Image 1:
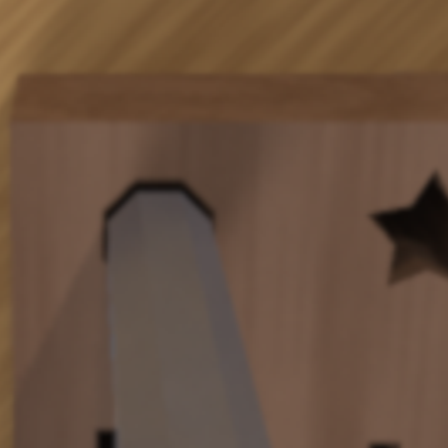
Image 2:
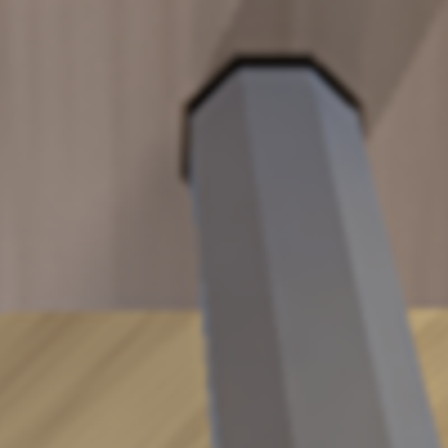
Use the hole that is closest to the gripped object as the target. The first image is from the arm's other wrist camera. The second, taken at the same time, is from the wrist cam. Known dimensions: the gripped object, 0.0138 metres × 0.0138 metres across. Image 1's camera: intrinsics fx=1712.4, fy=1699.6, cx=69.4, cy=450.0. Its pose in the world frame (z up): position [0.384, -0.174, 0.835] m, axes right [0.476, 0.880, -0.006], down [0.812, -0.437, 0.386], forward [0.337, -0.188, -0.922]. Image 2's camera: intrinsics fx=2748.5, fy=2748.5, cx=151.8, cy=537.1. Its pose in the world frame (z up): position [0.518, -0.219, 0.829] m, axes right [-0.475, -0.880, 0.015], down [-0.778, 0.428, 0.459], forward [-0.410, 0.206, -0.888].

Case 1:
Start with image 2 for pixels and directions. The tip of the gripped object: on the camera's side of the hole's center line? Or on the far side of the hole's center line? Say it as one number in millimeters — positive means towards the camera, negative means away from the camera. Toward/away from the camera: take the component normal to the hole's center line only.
0.3
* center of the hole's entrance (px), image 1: (157, 234)
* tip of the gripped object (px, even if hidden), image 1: (158, 240)
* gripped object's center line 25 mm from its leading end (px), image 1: (166, 295)
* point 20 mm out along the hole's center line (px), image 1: (164, 277)
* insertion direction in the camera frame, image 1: [0.01, -0.39, 0.92]
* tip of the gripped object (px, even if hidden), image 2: (272, 145)
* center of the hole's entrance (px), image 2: (271, 140)
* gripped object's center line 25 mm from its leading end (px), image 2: (290, 255)
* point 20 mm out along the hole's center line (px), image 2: (285, 226)
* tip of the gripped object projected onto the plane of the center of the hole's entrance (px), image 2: (271, 137)
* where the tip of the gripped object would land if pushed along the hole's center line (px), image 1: (157, 236)
